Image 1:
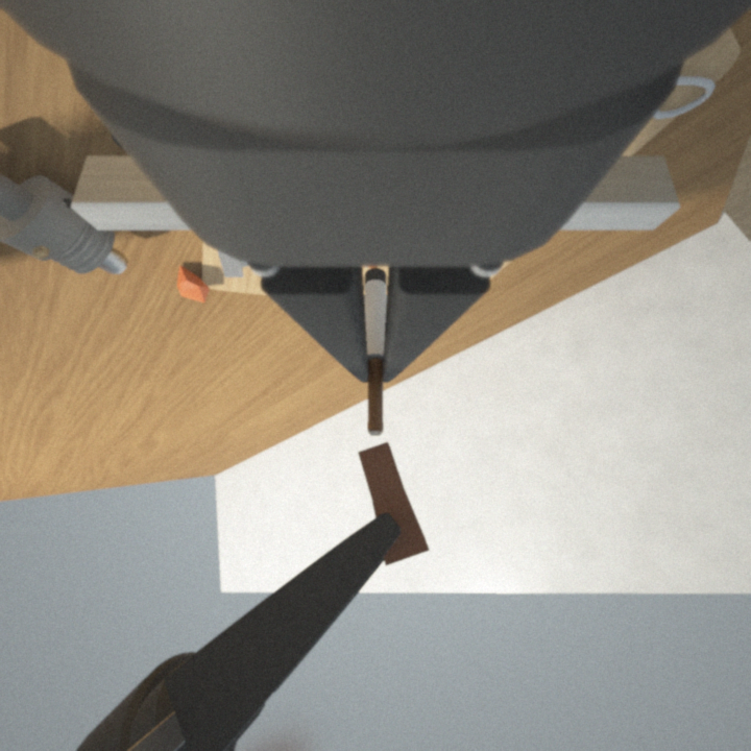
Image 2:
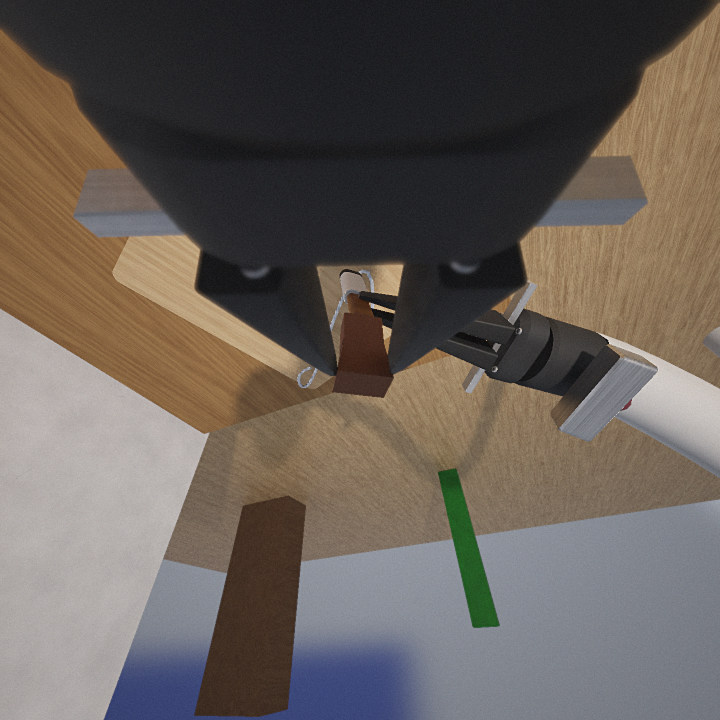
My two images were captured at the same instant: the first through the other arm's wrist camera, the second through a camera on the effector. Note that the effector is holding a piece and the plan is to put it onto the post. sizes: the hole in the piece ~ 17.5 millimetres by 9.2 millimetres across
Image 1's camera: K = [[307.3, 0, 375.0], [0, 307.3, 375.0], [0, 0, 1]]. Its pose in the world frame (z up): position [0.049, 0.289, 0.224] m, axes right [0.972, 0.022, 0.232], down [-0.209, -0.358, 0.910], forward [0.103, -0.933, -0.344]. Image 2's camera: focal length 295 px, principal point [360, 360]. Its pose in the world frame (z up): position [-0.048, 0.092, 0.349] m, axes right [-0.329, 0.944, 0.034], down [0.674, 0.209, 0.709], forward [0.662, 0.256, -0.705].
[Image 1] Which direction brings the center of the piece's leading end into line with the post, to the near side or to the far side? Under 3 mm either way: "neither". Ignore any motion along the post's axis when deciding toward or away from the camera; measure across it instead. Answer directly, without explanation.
neither
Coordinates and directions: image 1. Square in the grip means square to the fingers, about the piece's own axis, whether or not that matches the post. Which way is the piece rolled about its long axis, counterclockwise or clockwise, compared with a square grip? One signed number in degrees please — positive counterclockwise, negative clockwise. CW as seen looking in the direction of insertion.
-13
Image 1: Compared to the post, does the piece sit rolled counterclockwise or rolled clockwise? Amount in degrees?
6° counterclockwise
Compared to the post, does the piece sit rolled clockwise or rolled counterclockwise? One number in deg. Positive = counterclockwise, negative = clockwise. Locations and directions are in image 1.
6
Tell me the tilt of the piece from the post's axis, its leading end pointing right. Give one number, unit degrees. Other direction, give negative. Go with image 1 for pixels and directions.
-18
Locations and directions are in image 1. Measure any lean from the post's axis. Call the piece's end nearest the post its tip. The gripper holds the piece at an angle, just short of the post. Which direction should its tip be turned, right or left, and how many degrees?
Right, 18 degrees
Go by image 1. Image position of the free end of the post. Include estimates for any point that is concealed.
[375, 433]
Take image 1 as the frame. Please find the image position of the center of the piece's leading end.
[375, 449]
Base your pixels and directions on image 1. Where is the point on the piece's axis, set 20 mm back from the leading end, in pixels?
[388, 490]
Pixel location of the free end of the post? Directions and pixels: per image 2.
[363, 320]
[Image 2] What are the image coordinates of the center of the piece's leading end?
[360, 323]
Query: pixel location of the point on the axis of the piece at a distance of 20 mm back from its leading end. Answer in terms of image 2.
[361, 347]
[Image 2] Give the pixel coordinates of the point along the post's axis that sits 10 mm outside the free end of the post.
[364, 327]
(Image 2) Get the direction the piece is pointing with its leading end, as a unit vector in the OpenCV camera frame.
[-0.01, -0.76, 0.65]
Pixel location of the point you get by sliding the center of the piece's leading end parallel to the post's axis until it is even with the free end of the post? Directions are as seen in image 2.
[359, 319]
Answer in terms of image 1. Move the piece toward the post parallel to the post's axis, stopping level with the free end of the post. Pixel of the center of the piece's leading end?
[375, 434]
